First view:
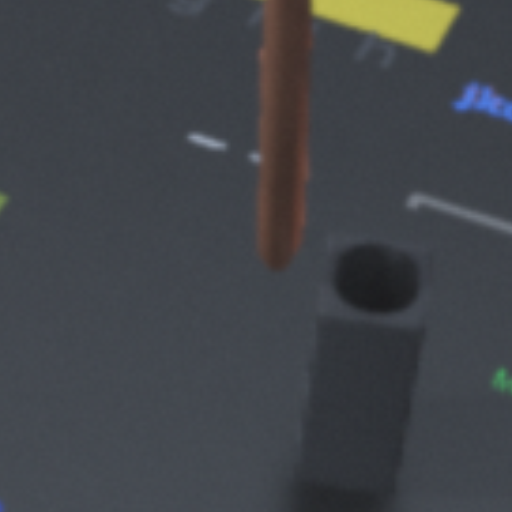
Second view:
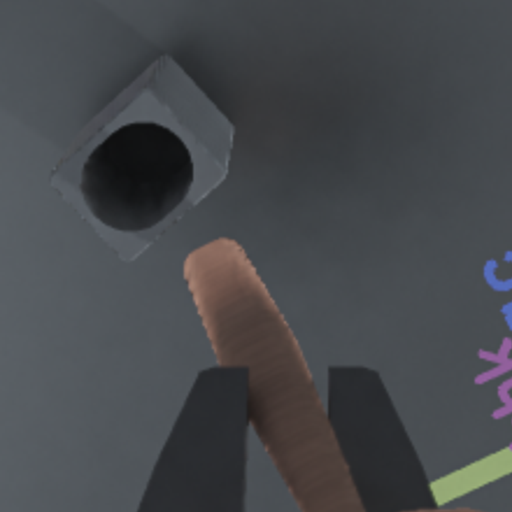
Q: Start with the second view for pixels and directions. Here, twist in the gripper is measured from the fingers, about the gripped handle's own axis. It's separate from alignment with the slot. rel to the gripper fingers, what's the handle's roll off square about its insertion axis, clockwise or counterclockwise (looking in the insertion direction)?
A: counterclockwise
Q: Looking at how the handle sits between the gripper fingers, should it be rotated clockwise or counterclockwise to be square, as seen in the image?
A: Clockwise
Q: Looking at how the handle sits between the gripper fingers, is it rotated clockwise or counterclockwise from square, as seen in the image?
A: Counterclockwise
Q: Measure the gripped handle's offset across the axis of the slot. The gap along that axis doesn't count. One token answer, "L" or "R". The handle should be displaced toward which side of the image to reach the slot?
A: L
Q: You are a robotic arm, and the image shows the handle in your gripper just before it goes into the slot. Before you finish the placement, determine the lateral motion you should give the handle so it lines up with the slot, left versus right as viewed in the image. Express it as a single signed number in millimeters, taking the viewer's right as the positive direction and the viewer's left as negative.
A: -10.8 mm
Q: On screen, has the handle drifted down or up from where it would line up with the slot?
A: Down
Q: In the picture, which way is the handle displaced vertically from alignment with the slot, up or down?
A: Down
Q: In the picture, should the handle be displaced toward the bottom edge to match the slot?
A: No
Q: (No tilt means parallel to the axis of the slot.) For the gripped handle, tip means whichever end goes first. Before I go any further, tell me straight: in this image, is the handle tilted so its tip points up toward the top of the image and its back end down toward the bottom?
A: No
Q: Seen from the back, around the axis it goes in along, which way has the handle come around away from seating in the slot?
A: Clockwise
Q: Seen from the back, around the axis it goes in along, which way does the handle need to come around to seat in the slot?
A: Counterclockwise
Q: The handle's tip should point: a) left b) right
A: b
